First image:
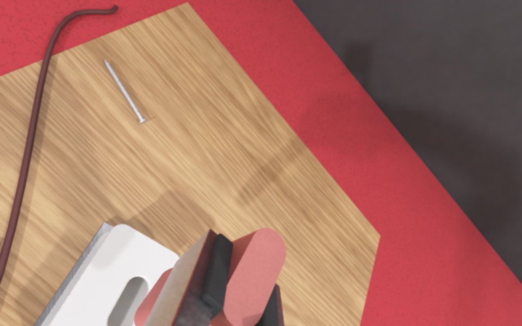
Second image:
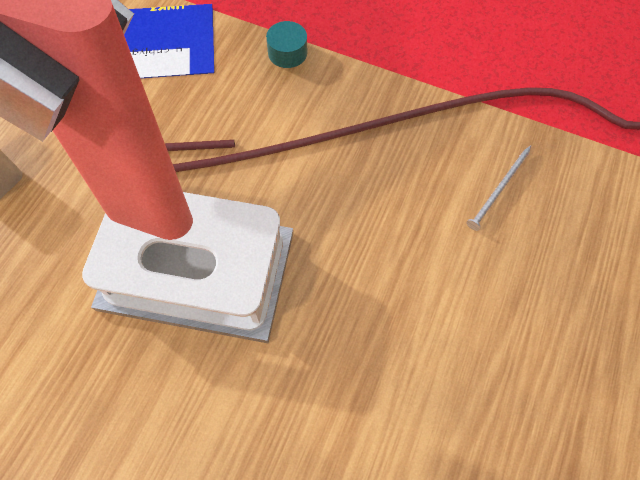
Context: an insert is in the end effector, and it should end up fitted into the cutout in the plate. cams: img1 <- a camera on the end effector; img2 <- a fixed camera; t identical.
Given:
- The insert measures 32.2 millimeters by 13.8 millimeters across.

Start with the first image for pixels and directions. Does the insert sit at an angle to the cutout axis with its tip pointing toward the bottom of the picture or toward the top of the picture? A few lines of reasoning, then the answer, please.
Tip at [161, 299]
50 mm back along its center line: [206, 287]
If it were straight, that would be at [215, 290]
The difference has a component of 5.0 px toward the top of the picture
At about 2.79 px/mm, that's 5.0 / 2.79 = 1.8 mm
Its rear end leans asin(1.8 / 50) = 2° that way, so its tip points toward the bottom of the picture
Final answer: Down
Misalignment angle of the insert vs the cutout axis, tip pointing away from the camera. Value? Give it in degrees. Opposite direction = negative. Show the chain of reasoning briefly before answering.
If it were straight, the insert would be seen about 24° from end-on
It's seen about 19° from end-on
Its rear end leans 24 - 19 = 5° nearer to the camera, so its tip points further from the camera
Final answer: +5
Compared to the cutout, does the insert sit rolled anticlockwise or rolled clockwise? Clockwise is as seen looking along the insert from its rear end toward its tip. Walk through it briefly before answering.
Across its tip, its midline runs from [150, 290] to [171, 307]
Matched to the cutout, that would run from [148, 293] to [173, 305]
So it's rolled about 10° clockwise
Final answer: Clockwise
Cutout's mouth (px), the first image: [130, 303]
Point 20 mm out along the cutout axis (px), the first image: [143, 301]
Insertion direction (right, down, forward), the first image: [-0.63, 0.36, 0.68]
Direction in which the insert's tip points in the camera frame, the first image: [-0.56, 0.40, 0.72]
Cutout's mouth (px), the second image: [177, 259]
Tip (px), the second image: [149, 214]
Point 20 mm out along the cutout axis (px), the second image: [165, 239]
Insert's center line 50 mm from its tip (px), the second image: [98, 115]
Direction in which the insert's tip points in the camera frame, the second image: [-0.02, 0.48, 0.87]
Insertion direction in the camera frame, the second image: [-0.01, 0.41, 0.91]
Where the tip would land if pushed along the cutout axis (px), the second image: [177, 259]
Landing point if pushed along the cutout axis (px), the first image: [130, 303]
